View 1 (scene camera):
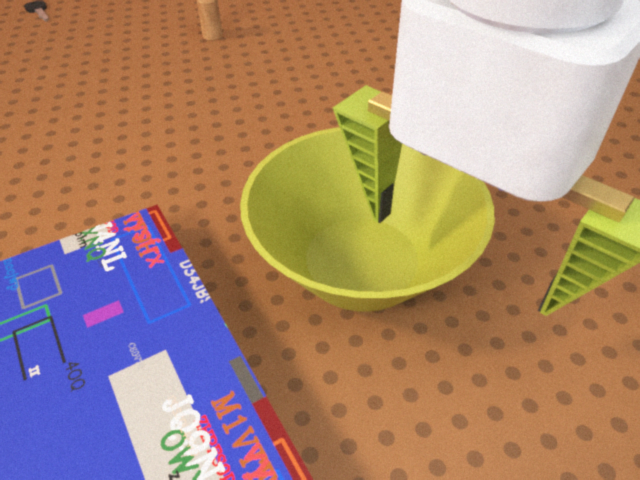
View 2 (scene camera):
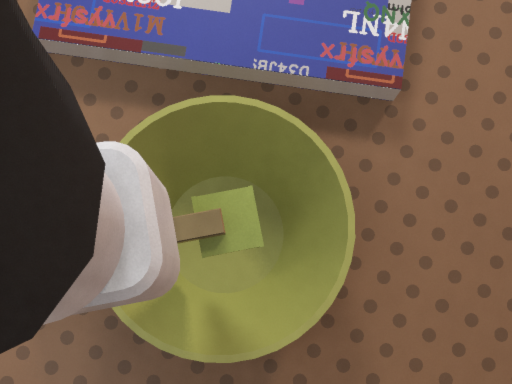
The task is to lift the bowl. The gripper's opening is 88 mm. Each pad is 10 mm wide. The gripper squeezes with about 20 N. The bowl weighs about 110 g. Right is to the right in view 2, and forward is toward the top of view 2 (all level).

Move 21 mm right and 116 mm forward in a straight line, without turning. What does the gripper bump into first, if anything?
The bowl
